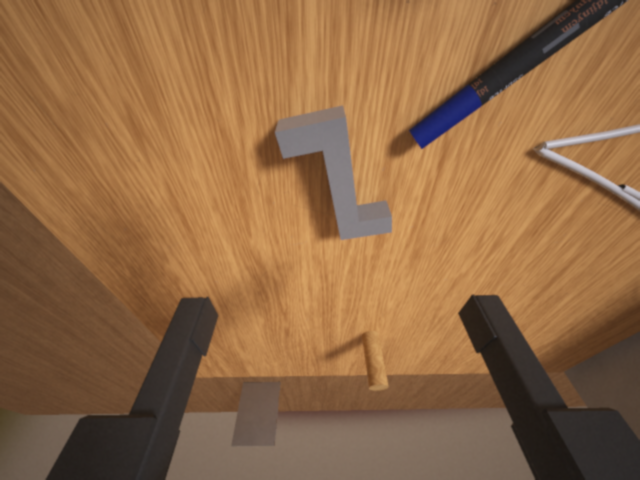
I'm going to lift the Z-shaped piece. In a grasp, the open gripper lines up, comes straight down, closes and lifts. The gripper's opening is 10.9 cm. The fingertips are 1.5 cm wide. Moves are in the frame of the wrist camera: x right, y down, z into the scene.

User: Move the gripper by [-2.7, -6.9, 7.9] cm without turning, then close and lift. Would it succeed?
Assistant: Yes.
